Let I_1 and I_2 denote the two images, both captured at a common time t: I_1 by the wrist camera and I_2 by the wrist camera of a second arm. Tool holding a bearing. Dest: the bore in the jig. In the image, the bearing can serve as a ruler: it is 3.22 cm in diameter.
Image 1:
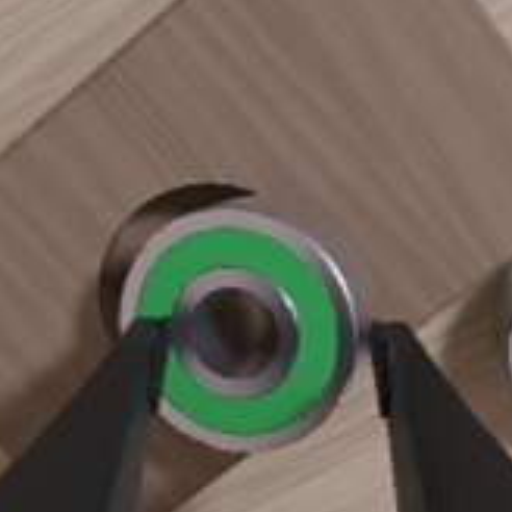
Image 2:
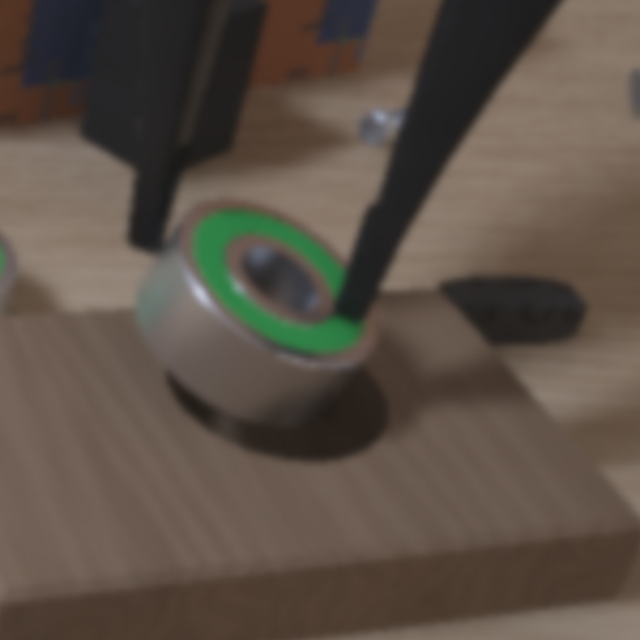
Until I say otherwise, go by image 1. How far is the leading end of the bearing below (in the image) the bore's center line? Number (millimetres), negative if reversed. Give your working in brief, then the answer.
Leading end at [264, 311], bore at [211, 297]
Gap along the axis ≈ 5.5 mm
Pushed straight in, it lands at [265, 301]
Its miss has a component of 4.5 px toward the bottom of the picture
Scale that way ≈ 6.71 px/mm
Offset = 4.5 / 6.71 = 0.7 mm
So: 0.7
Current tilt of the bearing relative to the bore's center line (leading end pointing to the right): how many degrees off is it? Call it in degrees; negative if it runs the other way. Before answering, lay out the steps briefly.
Leading end at [264, 311]
10 mm back along its center line: [241, 328]
If it were straight, that would be at [264, 331]
The difference has a component of 23.3 px to the left
At about 7.7 px/mm, that's 23.3 / 7.7 = 3.0 mm
Its back end leans asin(3.0 / 10) = 17° that way, so its leading end points to the right
So: 17
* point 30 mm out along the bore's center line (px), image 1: [195, 361]
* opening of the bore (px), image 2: [276, 388]
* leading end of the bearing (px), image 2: [234, 338]
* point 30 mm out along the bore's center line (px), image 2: [327, 215]
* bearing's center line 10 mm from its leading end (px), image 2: [269, 292]
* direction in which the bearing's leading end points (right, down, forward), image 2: [-0.37, 0.68, 0.63]
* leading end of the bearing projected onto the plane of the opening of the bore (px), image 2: [226, 368]
